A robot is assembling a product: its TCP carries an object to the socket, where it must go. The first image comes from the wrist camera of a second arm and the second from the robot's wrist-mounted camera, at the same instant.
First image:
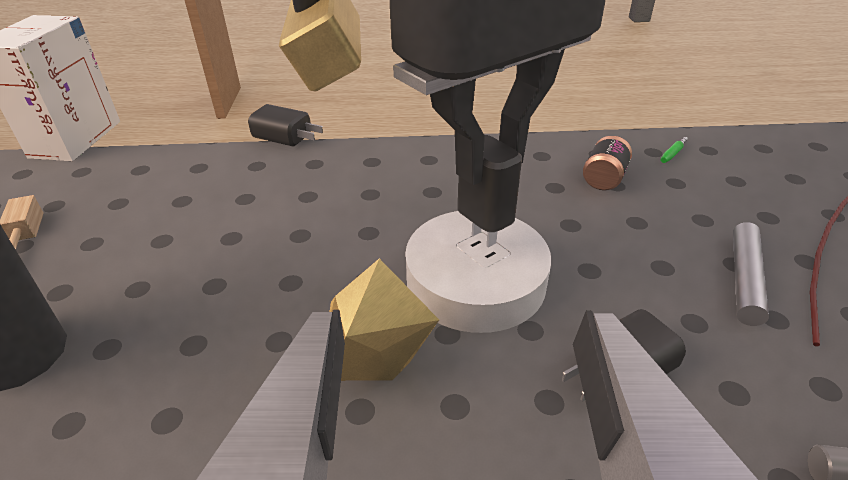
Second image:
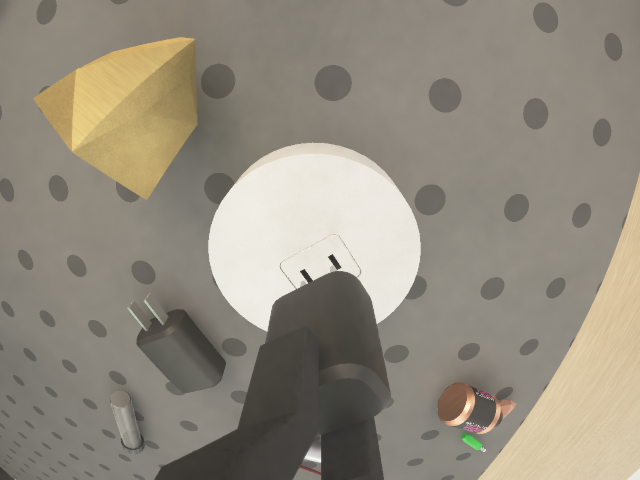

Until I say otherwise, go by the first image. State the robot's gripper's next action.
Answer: It's lined up and straight, so slide it straight in.
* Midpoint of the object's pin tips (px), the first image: (483,239)
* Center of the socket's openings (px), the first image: (483,249)
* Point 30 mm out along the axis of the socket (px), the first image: (486,207)
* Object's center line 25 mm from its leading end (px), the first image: (486,204)
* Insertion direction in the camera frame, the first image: [0.01, 0.77, 0.63]
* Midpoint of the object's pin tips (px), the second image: (321,279)
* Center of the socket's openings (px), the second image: (320,269)
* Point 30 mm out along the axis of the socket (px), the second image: (320,317)
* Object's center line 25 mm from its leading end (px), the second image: (321,322)
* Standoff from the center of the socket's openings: 7.0 mm
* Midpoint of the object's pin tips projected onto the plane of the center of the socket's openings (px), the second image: (321,269)
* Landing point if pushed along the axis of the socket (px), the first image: (483,249)
